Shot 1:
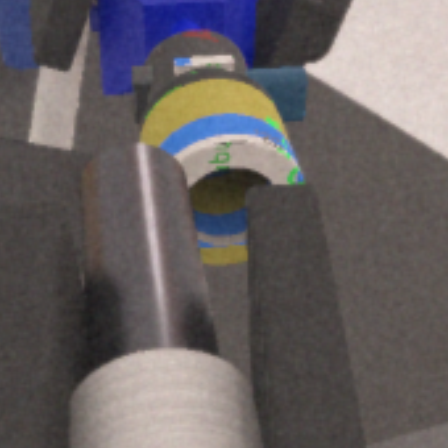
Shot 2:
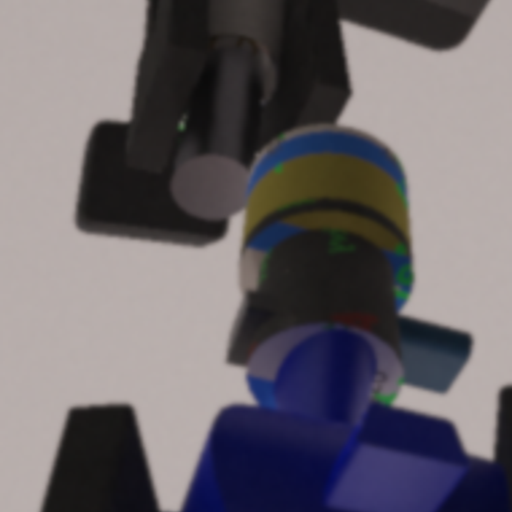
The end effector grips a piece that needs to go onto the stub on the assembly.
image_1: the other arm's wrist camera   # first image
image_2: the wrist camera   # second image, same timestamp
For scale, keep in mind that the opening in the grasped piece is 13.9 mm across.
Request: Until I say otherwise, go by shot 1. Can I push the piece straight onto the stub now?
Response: Not yet. Move the piece 12 mm to the left and 16 mm toward the viewer. Then push it straight on.
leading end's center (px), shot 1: (229, 207)
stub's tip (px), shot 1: (133, 187)
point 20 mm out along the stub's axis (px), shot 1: (122, 96)
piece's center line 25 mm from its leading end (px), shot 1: (203, 110)
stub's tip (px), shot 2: (212, 188)
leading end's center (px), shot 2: (327, 188)
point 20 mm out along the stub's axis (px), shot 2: (200, 276)
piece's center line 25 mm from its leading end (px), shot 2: (325, 312)
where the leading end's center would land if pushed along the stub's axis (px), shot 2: (328, 139)
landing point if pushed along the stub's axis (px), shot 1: (243, 265)
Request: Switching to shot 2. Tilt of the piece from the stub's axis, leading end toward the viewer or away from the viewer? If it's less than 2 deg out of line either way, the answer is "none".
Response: none
